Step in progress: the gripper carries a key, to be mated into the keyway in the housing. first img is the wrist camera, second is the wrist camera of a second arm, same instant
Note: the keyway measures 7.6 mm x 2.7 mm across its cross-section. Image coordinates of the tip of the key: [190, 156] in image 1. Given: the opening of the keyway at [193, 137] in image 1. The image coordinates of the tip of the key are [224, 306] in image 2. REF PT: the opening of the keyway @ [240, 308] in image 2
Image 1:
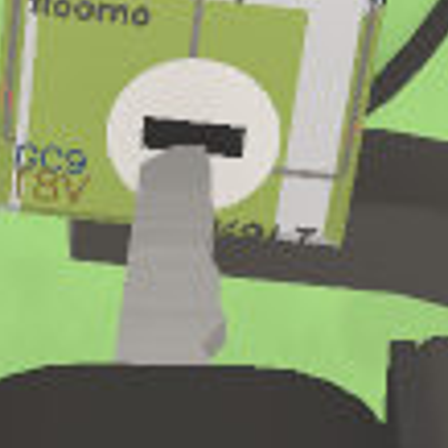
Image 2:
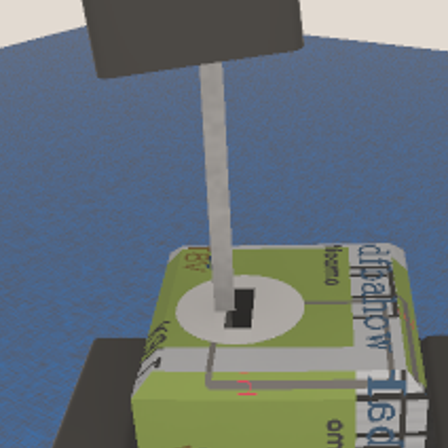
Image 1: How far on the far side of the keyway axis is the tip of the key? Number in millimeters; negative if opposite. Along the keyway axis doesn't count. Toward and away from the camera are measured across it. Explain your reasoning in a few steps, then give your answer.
Image 1: leading end at [190, 156], keyway at [193, 137]
Image 2: leading end at [224, 306], keyway at [240, 308]
Let g be the gap along the axis, d the offset away from image 1's camera, and s the offset to the right in image 1
s ≈ -0.2 mm
In image 1 it looks 1.4 mm out along the axis: 0.48 g + 0.88 d = 1.4
In image 2 it looks 0.3 mm out along the axis: 0.85 g - 0.53 s = 0.3
Solving: g = 0.2 mm, d = 1.5 mm
Answer: 1.5
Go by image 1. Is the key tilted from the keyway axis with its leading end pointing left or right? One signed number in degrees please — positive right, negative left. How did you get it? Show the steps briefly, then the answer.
Leading end at [190, 156]
30 mm back along its center line: [168, 397]
If it were straight, that would be at [186, 400]
The difference has a component of 17.9 px left
At about 16.43 px/mm, that's 17.9 / 16.43 = 1.1 mm
Its back end leans asin(1.1 / 30) = 2° that way, so its leading end points right
Answer: 2
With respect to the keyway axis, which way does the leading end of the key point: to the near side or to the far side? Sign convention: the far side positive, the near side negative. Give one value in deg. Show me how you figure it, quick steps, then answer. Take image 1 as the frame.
If it were straight, the key would be seen about 29° from end-on
It's seen about 29° from end-on
Its back end leans 29 - 29 = 0°
Answer: 0
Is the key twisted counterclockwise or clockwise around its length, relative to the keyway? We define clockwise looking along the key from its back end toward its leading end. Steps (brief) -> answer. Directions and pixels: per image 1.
Across its leading end, its midline runs from [176, 156] to [204, 156]
Matched to the keyway, that would run from [176, 154] to [204, 158]
So it's rolled about 8° counterclockwise
Answer: Counterclockwise
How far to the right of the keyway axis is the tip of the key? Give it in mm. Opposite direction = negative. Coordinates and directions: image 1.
-0.2
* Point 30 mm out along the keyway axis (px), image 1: [190, 378]
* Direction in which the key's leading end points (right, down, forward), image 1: [0.11, -0.41, 0.90]
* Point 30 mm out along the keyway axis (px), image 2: [223, 17]
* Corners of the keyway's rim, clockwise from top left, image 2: [229, 288], [255, 288], [251, 328], [223, 329]
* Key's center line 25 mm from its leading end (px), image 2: [210, 66]
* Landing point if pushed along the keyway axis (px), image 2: [224, 307]
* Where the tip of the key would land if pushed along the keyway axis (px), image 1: [190, 155]
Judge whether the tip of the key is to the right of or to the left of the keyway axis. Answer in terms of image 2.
Left
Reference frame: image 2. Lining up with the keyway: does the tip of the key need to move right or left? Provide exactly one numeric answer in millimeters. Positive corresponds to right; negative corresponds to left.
1.5
